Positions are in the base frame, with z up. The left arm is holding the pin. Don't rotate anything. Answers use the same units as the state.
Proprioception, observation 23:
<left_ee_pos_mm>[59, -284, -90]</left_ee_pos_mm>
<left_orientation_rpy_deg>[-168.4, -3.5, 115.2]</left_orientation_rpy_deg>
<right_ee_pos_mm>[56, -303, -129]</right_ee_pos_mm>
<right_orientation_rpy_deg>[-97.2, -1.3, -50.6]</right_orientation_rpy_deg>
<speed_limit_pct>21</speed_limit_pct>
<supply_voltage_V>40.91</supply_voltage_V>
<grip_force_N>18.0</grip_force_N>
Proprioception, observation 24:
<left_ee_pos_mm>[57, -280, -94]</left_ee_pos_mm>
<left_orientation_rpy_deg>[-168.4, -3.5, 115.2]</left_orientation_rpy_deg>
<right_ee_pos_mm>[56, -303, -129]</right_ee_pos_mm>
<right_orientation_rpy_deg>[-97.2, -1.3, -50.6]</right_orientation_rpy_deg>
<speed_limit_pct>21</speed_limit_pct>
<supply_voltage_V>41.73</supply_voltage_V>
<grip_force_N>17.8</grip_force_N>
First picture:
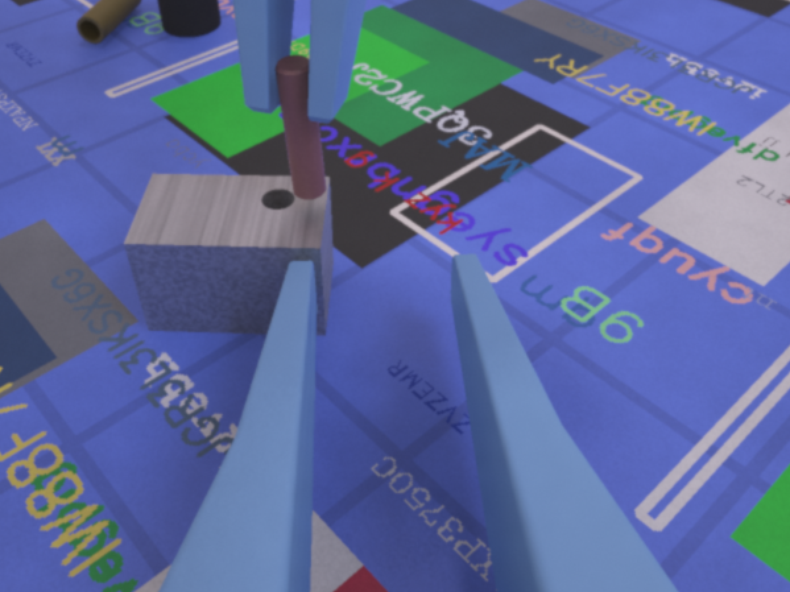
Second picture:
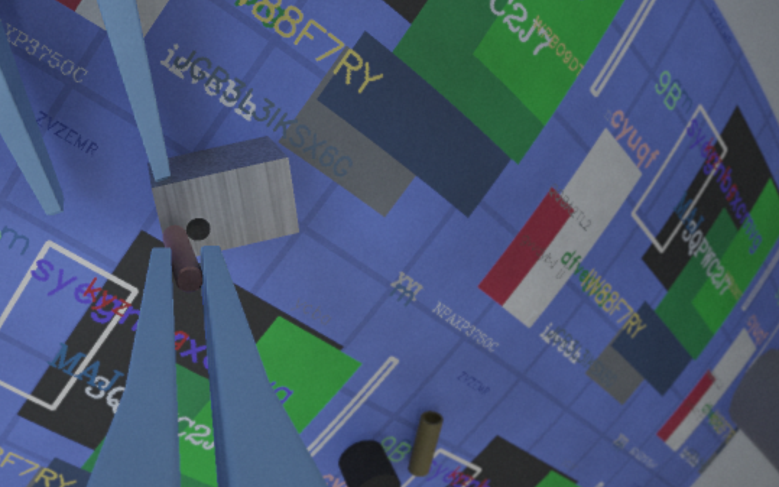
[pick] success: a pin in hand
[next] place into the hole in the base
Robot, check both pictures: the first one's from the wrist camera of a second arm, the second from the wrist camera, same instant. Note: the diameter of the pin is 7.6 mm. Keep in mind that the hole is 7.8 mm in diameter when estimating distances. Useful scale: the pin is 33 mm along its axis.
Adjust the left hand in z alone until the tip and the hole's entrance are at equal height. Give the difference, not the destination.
[0, 0, -3]

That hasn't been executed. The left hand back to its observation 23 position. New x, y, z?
[59, -284, -90]

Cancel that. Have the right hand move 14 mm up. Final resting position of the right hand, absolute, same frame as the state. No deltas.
[56, -303, -115]
